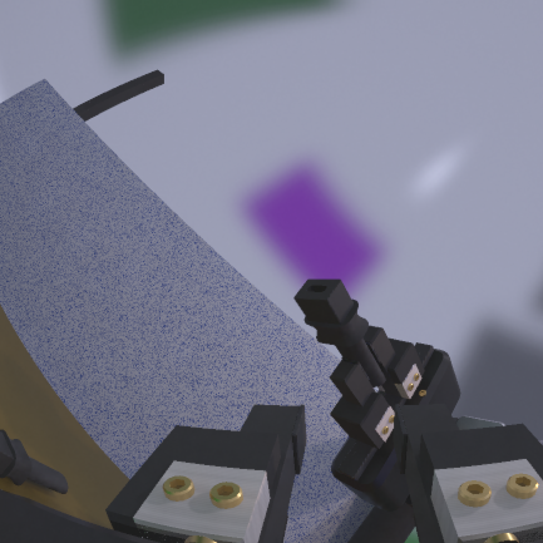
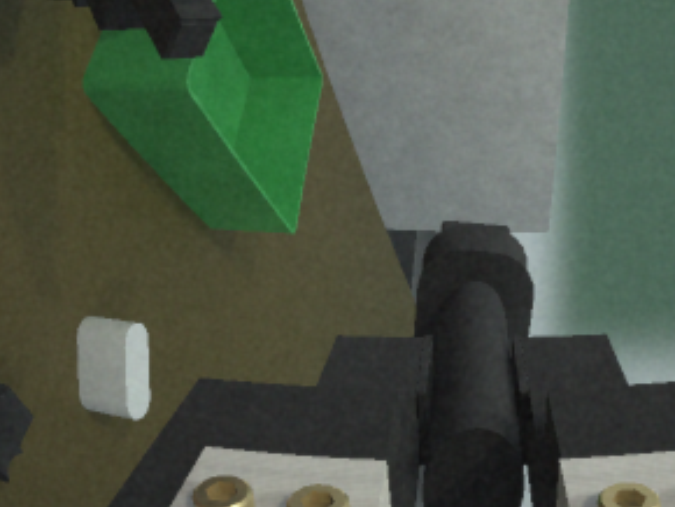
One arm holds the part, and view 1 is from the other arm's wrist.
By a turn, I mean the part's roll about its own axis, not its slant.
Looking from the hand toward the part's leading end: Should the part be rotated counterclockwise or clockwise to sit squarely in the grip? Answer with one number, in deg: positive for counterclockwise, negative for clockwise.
5.7
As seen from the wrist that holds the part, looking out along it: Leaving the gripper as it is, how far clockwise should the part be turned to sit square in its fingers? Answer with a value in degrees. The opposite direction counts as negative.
-5.7
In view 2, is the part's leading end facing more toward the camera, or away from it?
Away
